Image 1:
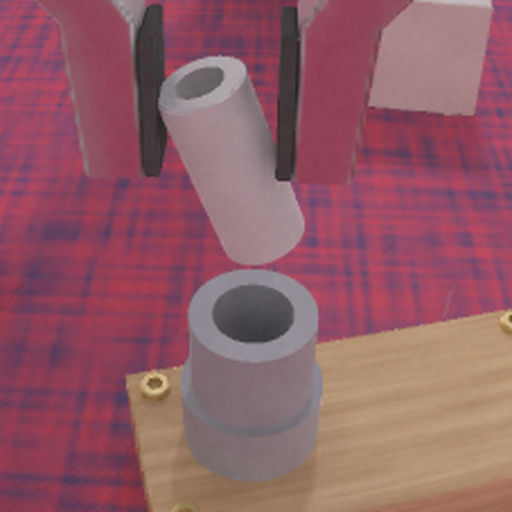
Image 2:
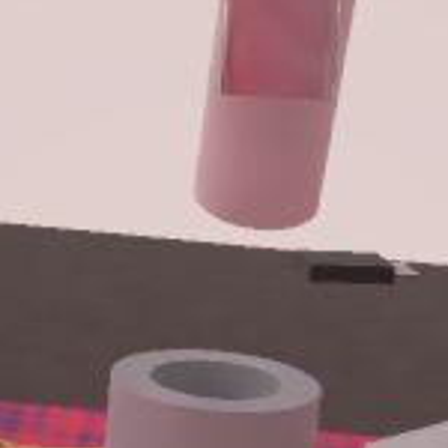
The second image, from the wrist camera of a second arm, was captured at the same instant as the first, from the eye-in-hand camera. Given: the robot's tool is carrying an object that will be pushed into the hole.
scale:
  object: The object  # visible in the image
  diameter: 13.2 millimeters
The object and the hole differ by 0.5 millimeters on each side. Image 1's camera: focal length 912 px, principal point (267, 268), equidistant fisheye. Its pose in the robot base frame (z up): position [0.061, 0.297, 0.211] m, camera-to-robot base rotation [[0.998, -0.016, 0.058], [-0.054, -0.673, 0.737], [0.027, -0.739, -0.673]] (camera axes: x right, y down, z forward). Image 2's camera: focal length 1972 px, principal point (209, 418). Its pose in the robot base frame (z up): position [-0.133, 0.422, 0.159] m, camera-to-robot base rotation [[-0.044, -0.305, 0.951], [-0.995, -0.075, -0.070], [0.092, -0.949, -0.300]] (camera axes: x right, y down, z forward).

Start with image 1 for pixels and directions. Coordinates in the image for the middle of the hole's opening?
(253, 313)
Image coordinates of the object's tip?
(263, 233)
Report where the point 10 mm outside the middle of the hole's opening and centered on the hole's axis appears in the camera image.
(254, 269)
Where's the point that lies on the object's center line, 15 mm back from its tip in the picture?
(232, 160)
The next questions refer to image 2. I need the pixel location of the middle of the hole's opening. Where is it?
(216, 379)
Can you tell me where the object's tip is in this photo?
(256, 196)
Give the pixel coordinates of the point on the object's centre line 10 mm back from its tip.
(269, 110)
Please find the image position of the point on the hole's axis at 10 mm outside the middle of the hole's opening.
(225, 287)
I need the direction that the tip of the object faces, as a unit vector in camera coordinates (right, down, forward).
[-0.12, 0.80, 0.59]
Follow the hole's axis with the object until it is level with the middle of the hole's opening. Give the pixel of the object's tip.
(237, 378)
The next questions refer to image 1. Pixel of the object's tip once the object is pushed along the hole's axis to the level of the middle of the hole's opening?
(260, 323)
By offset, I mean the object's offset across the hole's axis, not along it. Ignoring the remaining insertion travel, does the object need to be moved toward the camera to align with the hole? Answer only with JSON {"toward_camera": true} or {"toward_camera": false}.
{"toward_camera": false}
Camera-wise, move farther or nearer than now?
Farther
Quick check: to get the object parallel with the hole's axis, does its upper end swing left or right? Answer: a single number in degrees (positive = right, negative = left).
19
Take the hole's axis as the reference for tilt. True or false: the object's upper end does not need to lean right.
false
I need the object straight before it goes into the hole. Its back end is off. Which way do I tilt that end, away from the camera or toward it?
Away from the camera.
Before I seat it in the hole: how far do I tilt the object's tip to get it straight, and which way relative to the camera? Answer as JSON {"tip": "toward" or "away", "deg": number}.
{"tip": "toward", "deg": 2}
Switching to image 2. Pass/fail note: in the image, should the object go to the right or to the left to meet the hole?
To the left
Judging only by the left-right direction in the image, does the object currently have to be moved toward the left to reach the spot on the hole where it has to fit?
Yes
